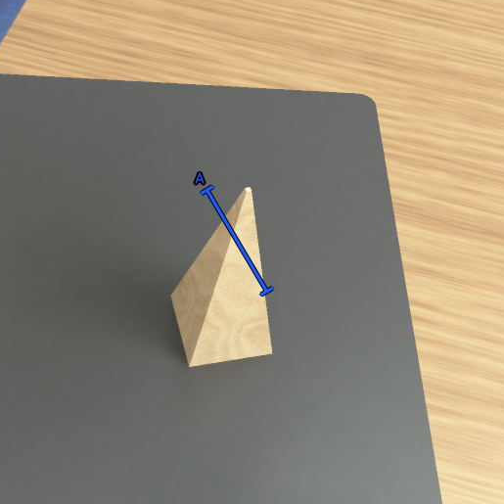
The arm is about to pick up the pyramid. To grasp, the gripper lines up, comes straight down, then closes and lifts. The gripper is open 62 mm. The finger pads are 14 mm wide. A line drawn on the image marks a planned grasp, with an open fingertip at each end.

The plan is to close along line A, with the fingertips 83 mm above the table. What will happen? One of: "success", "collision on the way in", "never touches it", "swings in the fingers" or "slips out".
success
